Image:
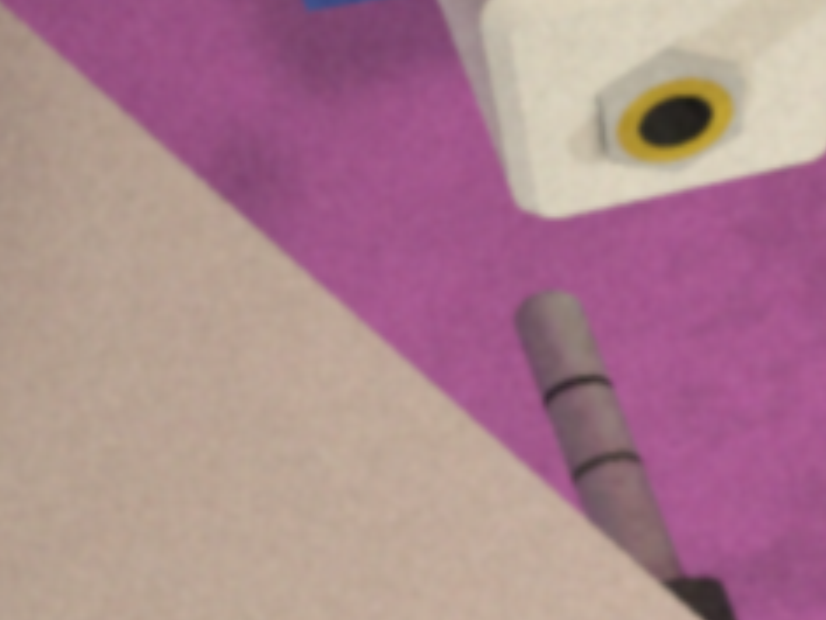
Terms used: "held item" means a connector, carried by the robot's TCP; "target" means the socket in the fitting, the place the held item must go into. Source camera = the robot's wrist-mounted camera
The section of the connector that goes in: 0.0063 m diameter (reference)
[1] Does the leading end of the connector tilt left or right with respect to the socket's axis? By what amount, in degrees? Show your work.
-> Leading end at [544, 304]
20 mm back along its center line: [619, 505]
If it were straight, that would be at [619, 505]
The difference has a component of 0.0 px right
At about 11.53 px/mm, that's 0.0 / 11.53 = 0.0 mm
Its back end leans asin(0.0 / 20) = 0° that way
Answer: 0°
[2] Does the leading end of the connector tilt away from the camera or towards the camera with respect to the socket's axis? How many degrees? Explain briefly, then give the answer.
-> Leading end at [544, 304]
20 mm back along its center line: [619, 505]
If it were straight, that would be at [619, 505]
The difference has a component of 0.0 px away from the camera
At about 4.82 px/mm, that's 0.0 / 4.82 = 0.0 mm
Its back end leans asin(0.0 / 20) = 0° that way
Answer: 0°
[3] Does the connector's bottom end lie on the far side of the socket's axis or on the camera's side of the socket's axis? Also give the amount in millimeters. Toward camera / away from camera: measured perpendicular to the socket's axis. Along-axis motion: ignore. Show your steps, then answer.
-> Leading end at [544, 304], socket at [675, 121]
Gap along the axis ≈ 8.1 mm
Pushed straight in, it lands at [514, 226]
Its miss has a component of 48.2 px away from the camera
Scale that way ≈ 7.12 px/mm
Offset = 48.2 / 7.12 = 6.8 mm
Answer: Far side, 6.8 mm
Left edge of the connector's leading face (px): [520, 313]
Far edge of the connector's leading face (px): [550, 317]
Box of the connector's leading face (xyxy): [519, 289, 568, 319]
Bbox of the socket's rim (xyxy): [637, 93, 713, 148]
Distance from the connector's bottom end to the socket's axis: 17.9 mm
